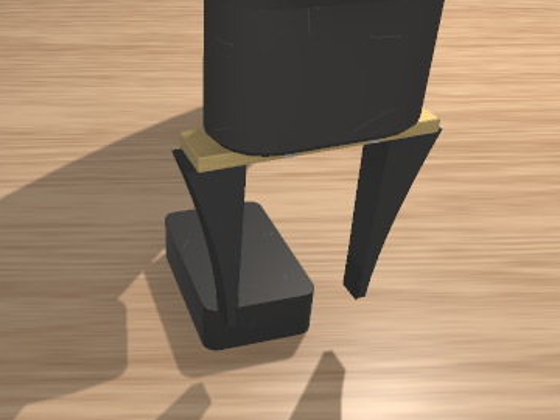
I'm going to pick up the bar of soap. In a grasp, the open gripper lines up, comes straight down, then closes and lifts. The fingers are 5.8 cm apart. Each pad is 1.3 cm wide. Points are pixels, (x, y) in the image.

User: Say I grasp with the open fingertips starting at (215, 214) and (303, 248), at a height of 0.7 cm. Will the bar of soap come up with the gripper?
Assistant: No
